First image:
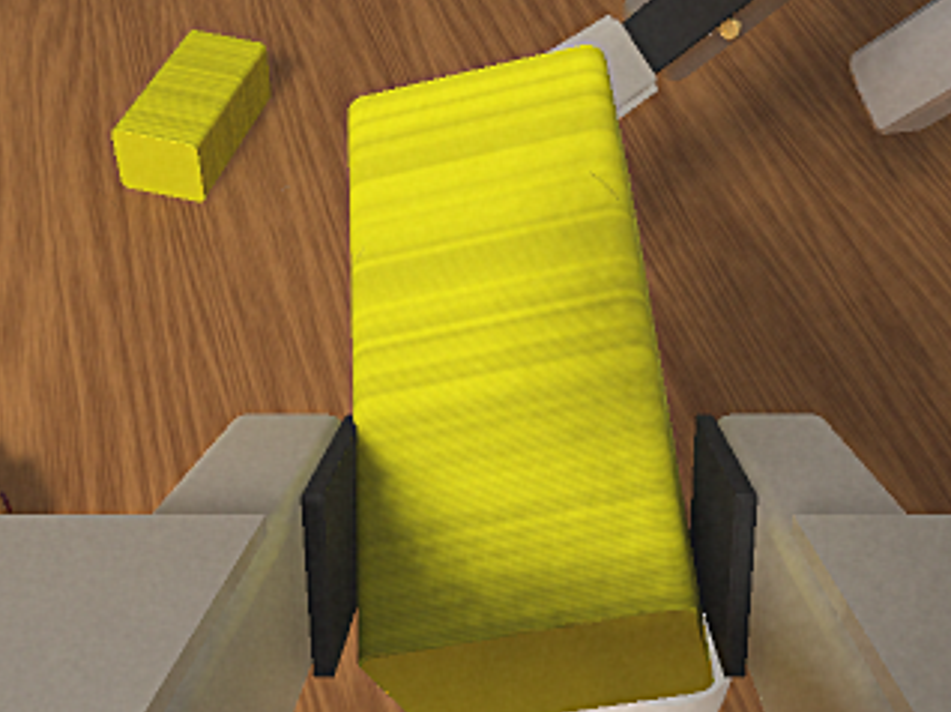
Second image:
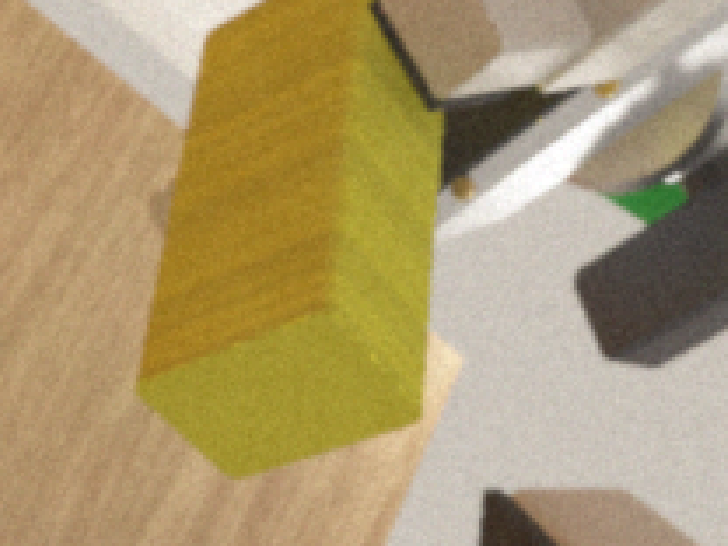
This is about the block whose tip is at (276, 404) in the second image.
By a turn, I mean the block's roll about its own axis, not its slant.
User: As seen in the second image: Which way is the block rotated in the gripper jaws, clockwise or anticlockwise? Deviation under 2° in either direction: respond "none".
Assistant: Clockwise
